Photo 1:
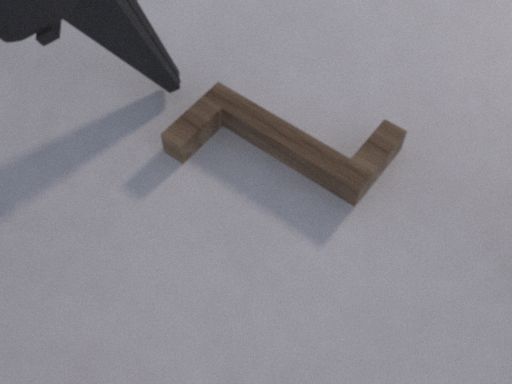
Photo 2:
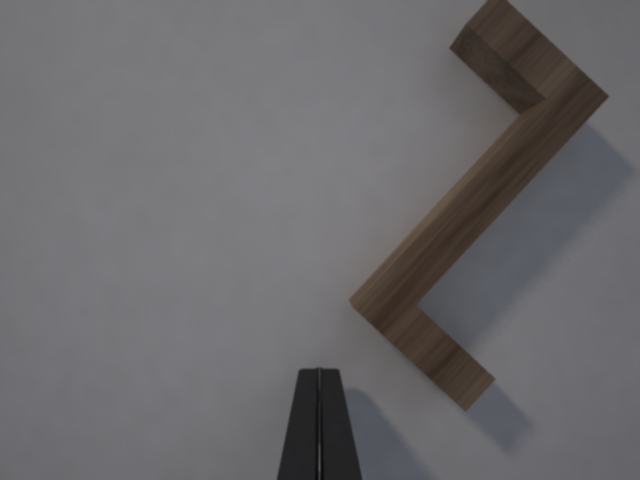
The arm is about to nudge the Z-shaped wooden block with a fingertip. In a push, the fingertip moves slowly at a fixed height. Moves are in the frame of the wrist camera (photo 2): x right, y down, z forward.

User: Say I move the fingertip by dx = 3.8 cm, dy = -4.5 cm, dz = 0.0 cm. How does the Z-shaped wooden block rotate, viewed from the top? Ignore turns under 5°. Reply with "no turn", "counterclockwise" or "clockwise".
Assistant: no turn

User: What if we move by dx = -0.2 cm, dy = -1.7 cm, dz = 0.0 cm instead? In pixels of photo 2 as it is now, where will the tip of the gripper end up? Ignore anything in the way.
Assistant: (313, 330)
